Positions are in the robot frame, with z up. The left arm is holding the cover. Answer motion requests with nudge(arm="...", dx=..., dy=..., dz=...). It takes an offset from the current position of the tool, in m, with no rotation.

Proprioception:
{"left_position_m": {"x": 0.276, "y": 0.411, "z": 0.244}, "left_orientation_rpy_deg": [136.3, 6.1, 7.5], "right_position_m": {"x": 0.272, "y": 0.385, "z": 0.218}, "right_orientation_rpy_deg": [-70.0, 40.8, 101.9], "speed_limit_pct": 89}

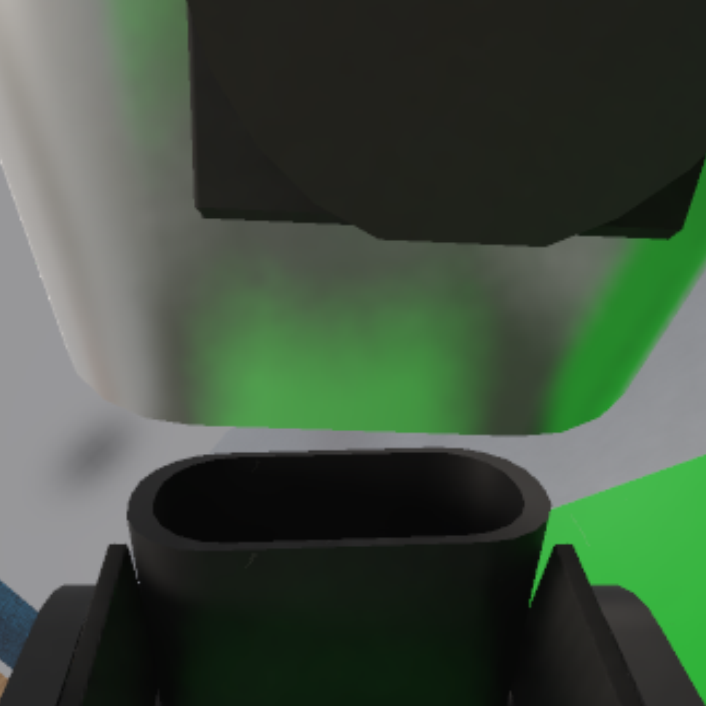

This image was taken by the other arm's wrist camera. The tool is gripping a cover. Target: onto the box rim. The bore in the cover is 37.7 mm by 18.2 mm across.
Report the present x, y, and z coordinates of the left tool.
{"x": 0.276, "y": 0.411, "z": 0.244}
